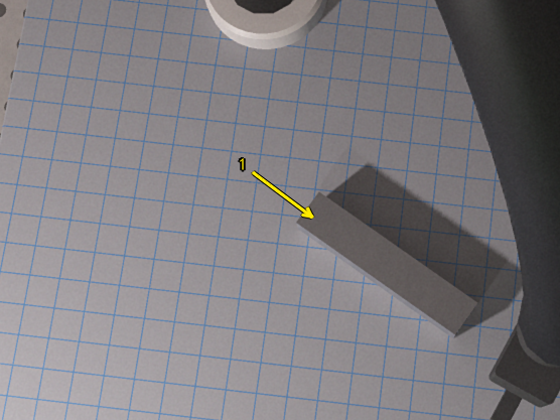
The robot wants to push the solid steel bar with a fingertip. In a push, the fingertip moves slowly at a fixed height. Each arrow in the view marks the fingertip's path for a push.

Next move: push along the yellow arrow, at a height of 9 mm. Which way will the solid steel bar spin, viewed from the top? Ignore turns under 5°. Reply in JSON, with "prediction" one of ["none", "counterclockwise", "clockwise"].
{"prediction": "none"}
